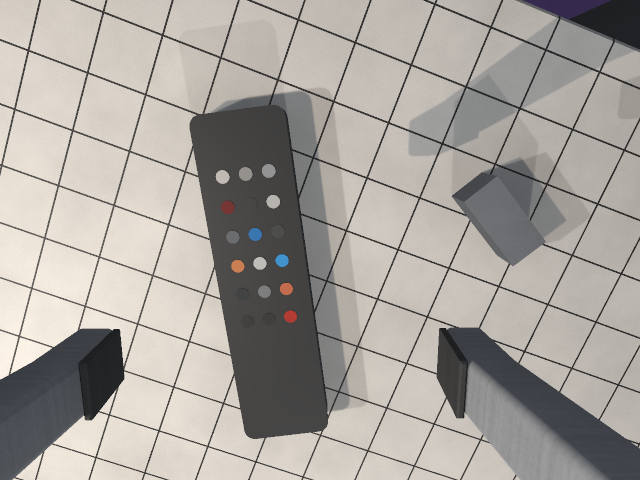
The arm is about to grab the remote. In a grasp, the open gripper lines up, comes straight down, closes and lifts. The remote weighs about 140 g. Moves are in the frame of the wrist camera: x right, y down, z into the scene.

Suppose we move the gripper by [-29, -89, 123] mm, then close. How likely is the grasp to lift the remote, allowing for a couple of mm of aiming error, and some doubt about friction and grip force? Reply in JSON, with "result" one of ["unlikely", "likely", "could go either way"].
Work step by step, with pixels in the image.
Open fingertips: [162, 127] and [325, 127]
Their height above the table: 11 mm
Way in: clear.
The fingers overlap it by 8 mm from their tips.
Width at the pads: 49 mm
Once gripped, the pads press on it head-on.
Weight: about 140 g
Center of mass: [265, 279], 84 mm horizontally from the middle of where it's gripped
The pads can hold that.
Answer: {"result": "likely"}

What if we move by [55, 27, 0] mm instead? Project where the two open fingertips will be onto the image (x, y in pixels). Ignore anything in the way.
[325, 454] and [639, 453]

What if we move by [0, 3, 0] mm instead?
[123, 366] and [437, 364]

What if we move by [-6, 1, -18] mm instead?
[68, 376] and [432, 375]

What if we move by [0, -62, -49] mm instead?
[5, 53] and [507, 53]

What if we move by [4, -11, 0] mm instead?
[137, 314] and [451, 313]

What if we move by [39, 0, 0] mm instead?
[266, 353] and [580, 352]

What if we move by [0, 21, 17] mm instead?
[146, 408] and [423, 407]
